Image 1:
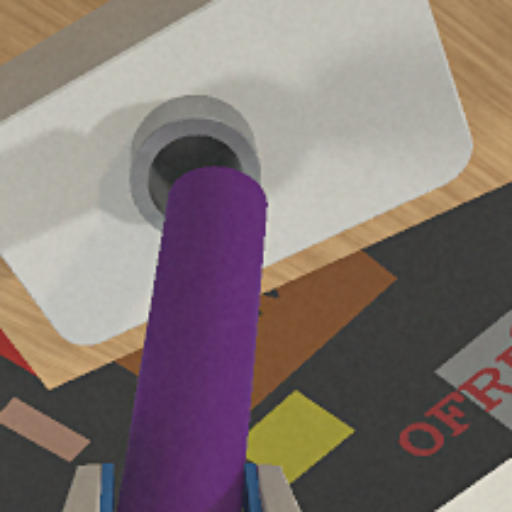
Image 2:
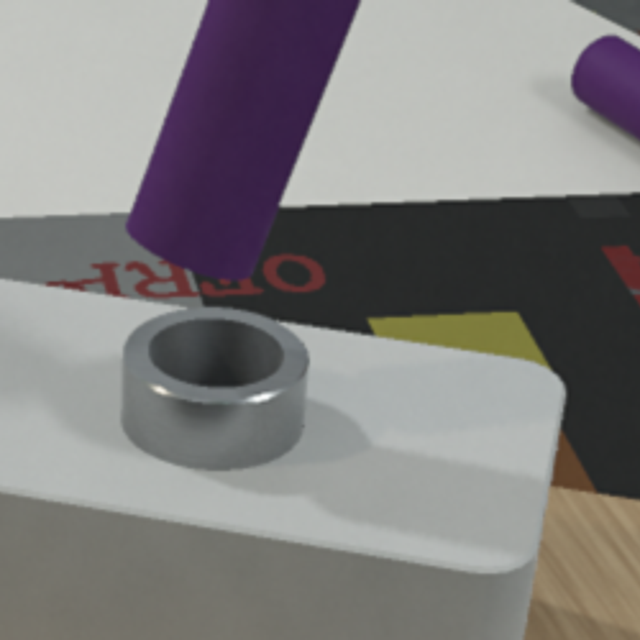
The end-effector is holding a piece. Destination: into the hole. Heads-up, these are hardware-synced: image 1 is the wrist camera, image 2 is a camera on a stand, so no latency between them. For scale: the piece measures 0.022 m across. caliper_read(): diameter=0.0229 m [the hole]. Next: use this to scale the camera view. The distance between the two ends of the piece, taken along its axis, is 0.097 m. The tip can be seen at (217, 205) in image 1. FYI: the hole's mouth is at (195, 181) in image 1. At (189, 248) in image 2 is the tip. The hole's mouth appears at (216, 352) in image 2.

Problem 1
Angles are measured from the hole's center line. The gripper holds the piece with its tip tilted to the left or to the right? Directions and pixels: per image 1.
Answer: The tip is tilted to the right.
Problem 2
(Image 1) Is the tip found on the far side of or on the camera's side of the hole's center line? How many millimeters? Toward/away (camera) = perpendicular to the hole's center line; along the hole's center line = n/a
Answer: 2.9 mm to the camera's side
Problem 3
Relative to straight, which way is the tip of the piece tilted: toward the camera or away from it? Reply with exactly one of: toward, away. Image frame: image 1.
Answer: toward
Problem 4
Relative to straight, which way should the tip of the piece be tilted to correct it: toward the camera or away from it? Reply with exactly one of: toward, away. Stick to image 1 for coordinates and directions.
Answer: away
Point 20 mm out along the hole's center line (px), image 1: (199, 221)
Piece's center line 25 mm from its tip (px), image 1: (206, 293)
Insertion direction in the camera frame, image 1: [0.00, -0.65, 0.76]
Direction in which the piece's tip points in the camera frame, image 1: [0.13, -0.85, 0.50]
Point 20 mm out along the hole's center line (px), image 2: (222, 244)
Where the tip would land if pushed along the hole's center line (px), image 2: (184, 351)
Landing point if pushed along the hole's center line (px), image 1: (212, 167)
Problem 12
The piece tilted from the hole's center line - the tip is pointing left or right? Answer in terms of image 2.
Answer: Left
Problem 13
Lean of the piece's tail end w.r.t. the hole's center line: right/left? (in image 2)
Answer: Right
